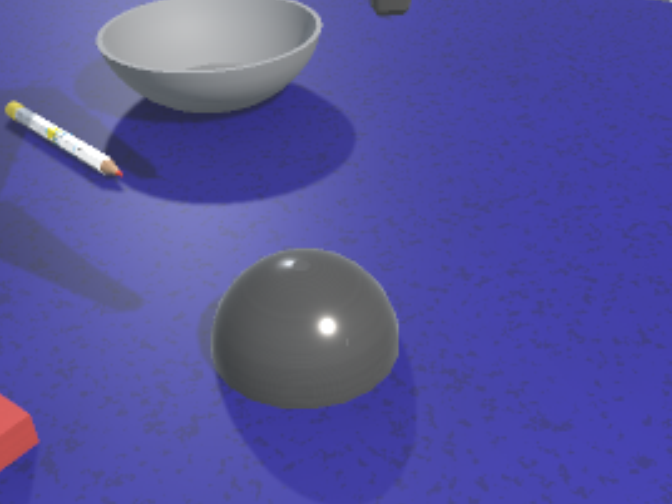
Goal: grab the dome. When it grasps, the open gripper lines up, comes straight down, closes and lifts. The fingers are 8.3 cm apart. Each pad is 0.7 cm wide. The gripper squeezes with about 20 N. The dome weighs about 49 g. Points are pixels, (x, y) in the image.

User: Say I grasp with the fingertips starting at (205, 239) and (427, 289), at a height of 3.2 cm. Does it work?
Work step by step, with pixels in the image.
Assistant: Way in: clear.
The fingers overlap it by 0.2 cm from their tips.
They meet a corner or a slope.
That's too steep for friction to hold.
Answer: No.
